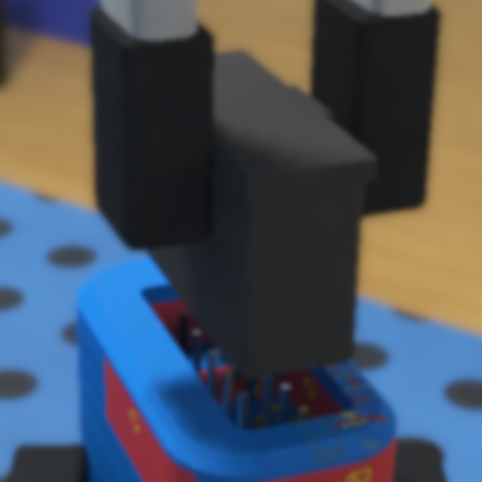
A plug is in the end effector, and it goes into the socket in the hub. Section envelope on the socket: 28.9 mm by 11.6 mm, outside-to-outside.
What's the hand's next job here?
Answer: It's lined up and straight, so guide it straight in.
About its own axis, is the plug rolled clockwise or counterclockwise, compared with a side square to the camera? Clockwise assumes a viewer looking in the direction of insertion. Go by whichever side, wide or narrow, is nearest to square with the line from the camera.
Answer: Counterclockwise
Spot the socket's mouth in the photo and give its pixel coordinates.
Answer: (240, 344)
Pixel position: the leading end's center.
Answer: (241, 300)
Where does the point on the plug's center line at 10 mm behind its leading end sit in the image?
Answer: (243, 203)
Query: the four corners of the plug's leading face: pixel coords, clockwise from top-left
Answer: (140, 247), (240, 232), (358, 361), (242, 382)
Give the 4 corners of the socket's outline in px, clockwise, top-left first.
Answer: (136, 288), (241, 272), (360, 409), (239, 433)
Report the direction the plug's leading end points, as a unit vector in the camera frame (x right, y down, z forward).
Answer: [-0.01, 0.90, 0.44]
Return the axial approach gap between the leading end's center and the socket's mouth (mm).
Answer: 4.8 mm
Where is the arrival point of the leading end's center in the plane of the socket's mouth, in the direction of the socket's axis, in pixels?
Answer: (240, 344)
